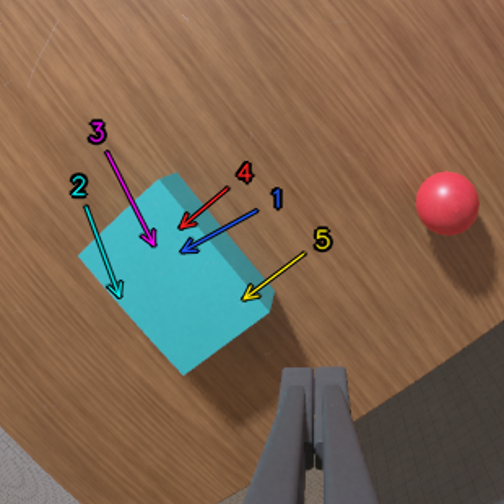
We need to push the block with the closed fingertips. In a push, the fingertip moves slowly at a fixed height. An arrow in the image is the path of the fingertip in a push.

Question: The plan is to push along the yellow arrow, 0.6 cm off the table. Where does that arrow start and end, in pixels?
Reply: From (304, 253) to (244, 298)

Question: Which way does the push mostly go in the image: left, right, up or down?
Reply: left

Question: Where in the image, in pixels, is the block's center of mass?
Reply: (178, 273)

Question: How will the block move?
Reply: It slides, and turns clockwise by about 20° (seen from above).
